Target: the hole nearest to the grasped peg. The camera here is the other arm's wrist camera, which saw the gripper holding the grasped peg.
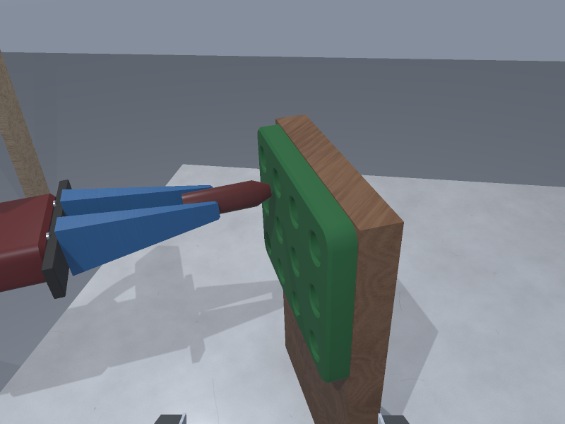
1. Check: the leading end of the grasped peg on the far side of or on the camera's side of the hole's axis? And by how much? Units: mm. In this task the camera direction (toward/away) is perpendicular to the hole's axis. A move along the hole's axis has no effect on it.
Unclear from this view: somewhere between 3 mm to the far side and 16 mm to the far side. A closer look or another angle would help.
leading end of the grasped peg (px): (269, 190)
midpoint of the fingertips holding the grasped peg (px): (216, 201)
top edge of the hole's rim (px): (274, 169)
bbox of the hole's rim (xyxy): [272, 169, 280, 196]
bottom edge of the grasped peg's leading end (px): (271, 196)
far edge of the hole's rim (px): (273, 183)
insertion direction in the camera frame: [0.96, -0.18, 0.22]
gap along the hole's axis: 4 mm
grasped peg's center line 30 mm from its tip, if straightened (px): (223, 198)
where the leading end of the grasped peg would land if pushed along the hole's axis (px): (275, 189)
